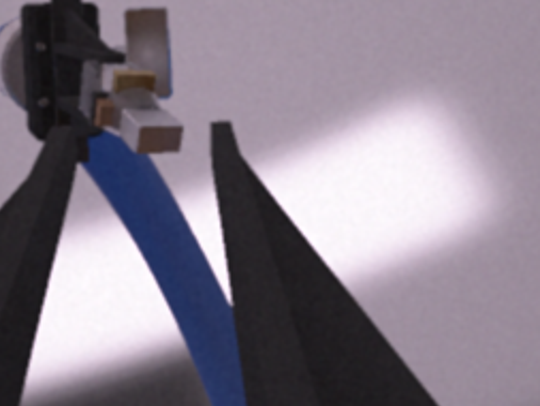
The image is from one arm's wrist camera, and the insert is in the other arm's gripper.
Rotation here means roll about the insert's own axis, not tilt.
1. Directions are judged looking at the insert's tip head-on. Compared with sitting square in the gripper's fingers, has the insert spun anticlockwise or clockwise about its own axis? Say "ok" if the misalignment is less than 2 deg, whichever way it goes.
Clockwise
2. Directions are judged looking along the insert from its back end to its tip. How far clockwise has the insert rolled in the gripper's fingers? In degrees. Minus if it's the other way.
-5
